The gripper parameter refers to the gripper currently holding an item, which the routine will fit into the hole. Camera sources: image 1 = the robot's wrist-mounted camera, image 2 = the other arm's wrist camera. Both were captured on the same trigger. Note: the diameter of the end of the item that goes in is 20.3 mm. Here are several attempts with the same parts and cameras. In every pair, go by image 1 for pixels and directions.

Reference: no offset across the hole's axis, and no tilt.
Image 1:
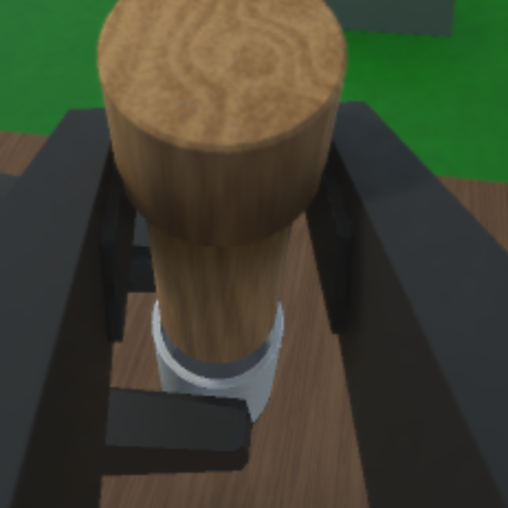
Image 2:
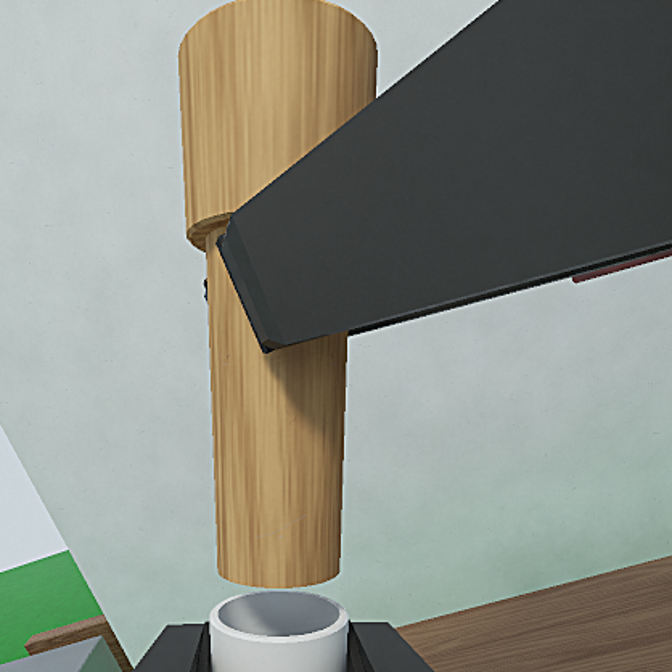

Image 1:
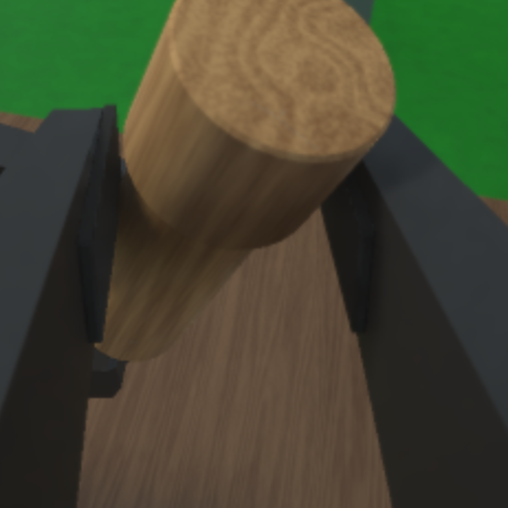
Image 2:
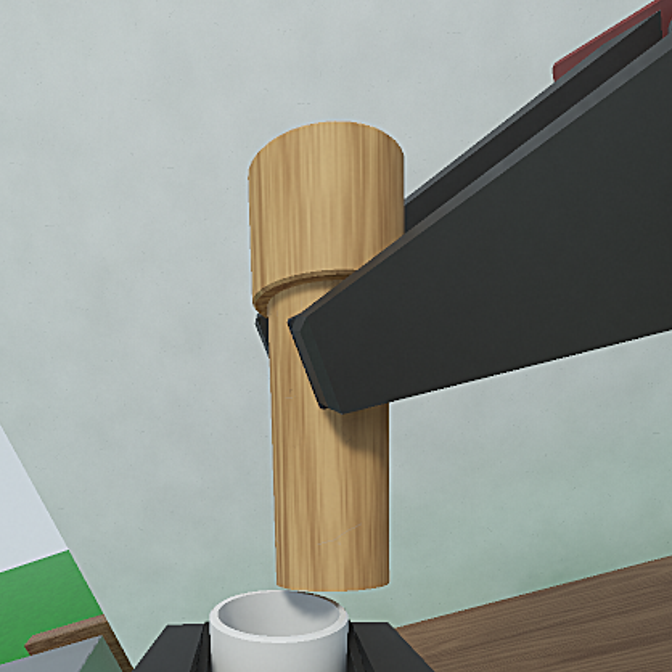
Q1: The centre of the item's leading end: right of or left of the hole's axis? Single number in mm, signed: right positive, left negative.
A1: 6.1
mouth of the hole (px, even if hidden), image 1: (103,244)

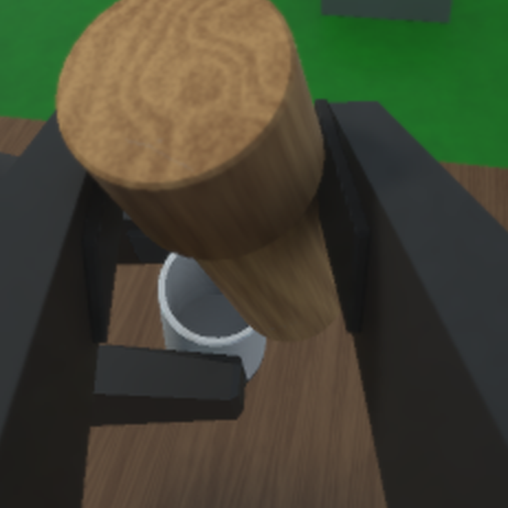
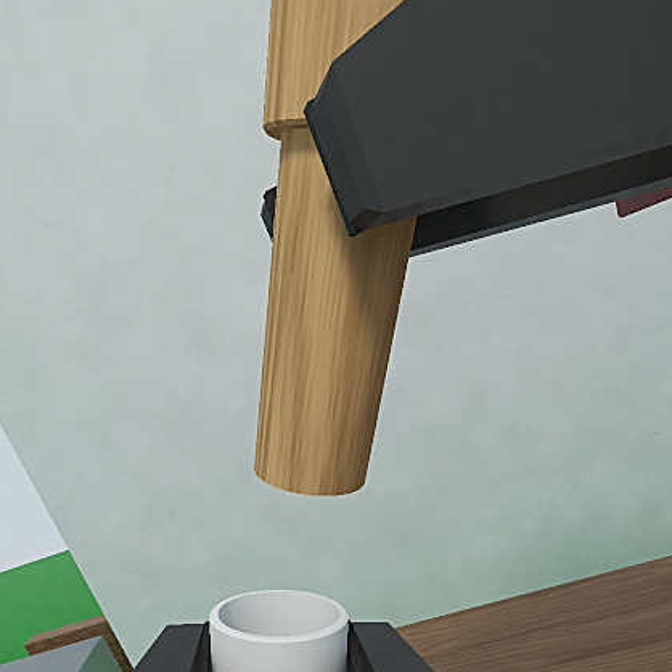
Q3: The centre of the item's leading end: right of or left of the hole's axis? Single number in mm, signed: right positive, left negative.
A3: 13.5
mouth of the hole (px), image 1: (216,285)

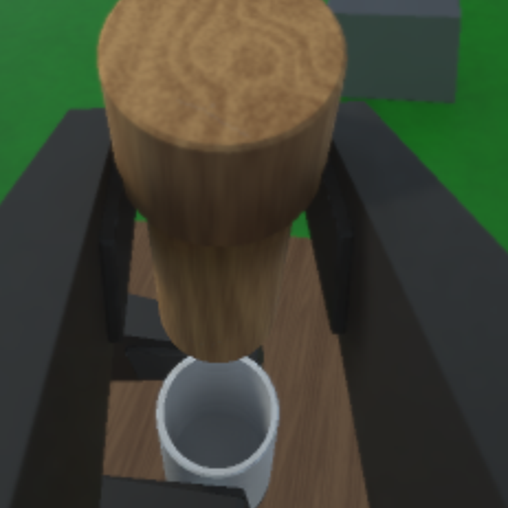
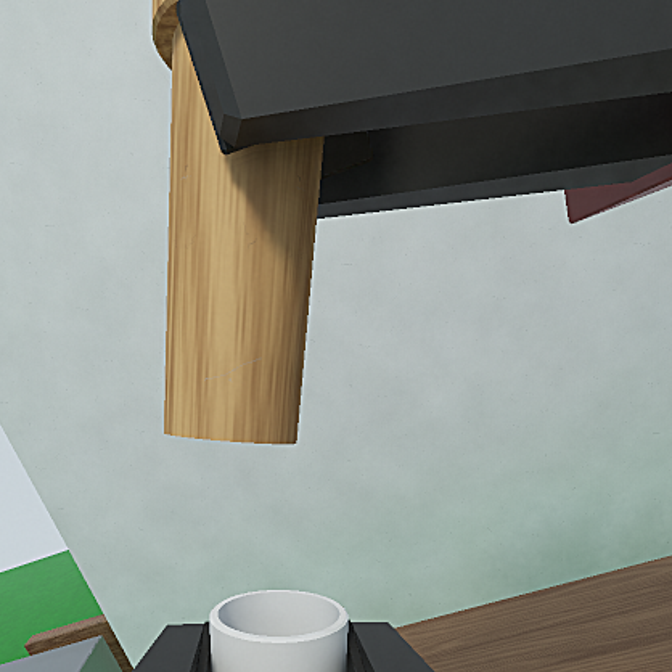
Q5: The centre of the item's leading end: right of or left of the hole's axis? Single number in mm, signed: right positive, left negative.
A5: 0.2
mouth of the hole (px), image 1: (217,409)
